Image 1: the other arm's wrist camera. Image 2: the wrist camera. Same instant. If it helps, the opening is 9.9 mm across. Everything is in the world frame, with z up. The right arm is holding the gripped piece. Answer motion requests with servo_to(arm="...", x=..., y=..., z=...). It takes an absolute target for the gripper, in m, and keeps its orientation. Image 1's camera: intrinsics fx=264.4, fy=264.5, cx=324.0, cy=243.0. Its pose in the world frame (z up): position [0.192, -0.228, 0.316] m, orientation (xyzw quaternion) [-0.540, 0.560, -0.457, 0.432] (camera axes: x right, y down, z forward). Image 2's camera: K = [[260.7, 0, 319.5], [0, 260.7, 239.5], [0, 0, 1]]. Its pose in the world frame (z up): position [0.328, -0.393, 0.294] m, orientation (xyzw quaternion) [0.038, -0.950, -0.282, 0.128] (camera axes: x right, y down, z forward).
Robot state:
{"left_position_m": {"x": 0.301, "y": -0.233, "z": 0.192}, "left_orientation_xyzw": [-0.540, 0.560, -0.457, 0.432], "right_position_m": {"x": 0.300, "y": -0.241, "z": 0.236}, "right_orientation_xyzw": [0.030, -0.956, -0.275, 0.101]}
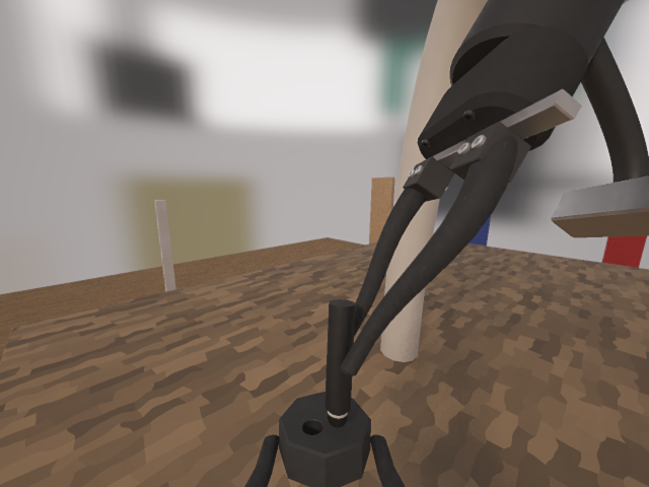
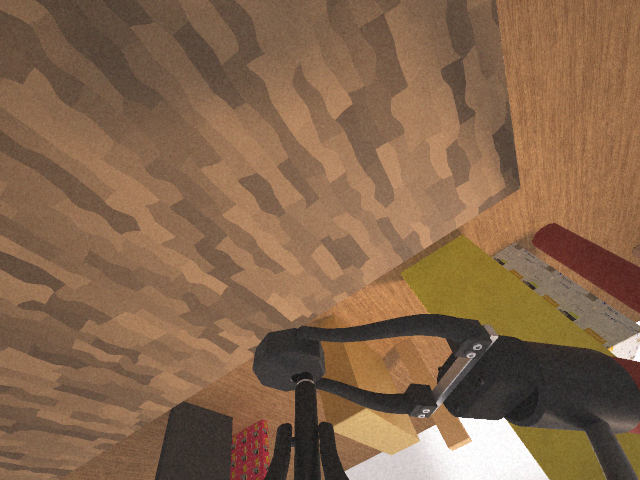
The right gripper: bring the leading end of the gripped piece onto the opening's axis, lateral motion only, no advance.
servo_to(arm="right", x=0.303, y=-0.230, z=0.235)
